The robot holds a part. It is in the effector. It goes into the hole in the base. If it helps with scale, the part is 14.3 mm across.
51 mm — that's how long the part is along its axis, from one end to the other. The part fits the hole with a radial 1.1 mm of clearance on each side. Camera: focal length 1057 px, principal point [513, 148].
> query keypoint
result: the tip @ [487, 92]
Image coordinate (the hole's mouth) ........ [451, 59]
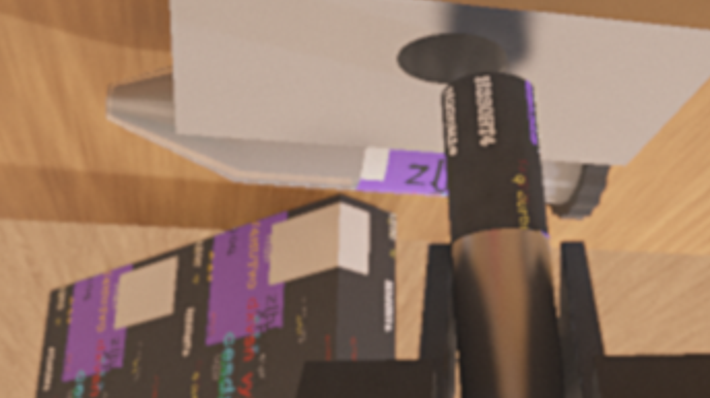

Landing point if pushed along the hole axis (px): [486, 73]
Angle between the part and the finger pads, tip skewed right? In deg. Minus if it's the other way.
-3
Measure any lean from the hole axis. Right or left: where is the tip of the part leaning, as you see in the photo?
left
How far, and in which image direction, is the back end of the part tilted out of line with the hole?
3° to the right
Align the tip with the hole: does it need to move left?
Yes
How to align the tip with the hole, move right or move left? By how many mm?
Left, 5.2 mm
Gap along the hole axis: 3.2 mm
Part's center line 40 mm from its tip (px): [509, 353]
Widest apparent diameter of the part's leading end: 94 px
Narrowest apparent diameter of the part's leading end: 42 px
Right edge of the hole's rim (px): [506, 58]
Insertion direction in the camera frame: [-0.04, -0.92, 0.40]
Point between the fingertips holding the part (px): [506, 300]
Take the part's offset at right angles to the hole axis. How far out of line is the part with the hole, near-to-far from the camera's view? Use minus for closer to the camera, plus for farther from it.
+4.6 mm
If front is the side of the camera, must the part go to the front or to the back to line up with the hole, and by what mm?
To the front, 4.6 mm.
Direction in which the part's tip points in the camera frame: [-0.08, -0.92, 0.39]
